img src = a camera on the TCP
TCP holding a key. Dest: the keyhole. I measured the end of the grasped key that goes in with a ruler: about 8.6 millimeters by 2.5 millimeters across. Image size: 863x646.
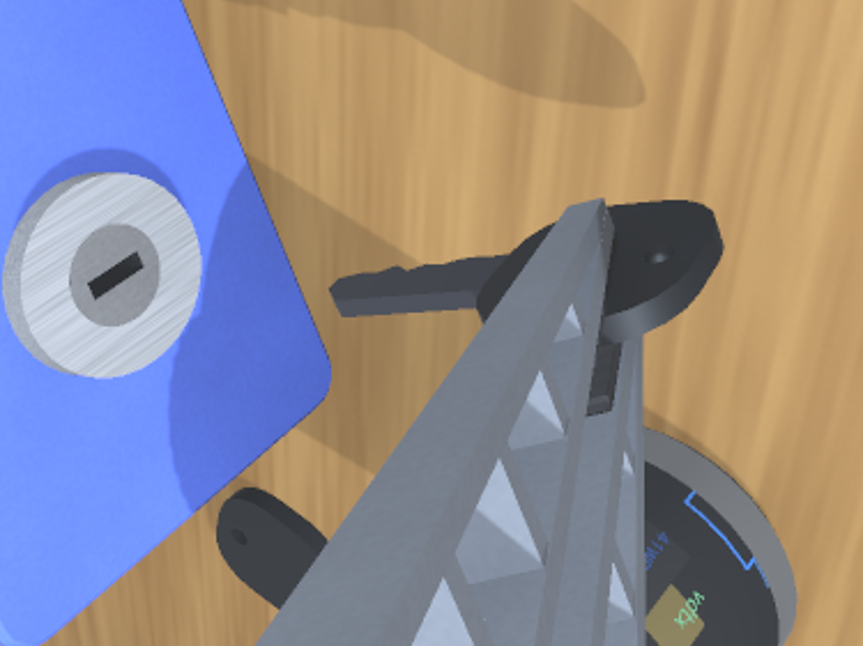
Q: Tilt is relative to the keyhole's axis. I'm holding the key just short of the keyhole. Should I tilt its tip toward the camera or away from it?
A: Away from the camera.
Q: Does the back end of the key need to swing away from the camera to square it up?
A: No
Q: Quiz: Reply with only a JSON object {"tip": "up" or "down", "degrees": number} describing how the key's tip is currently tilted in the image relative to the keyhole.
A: {"tip": "down", "degrees": 7}
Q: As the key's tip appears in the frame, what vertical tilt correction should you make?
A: Tip tilted up
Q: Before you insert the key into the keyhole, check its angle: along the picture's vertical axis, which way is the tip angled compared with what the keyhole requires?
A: Down
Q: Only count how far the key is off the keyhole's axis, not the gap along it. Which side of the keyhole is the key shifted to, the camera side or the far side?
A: The camera side, 0.8 mm.
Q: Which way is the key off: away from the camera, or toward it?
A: toward
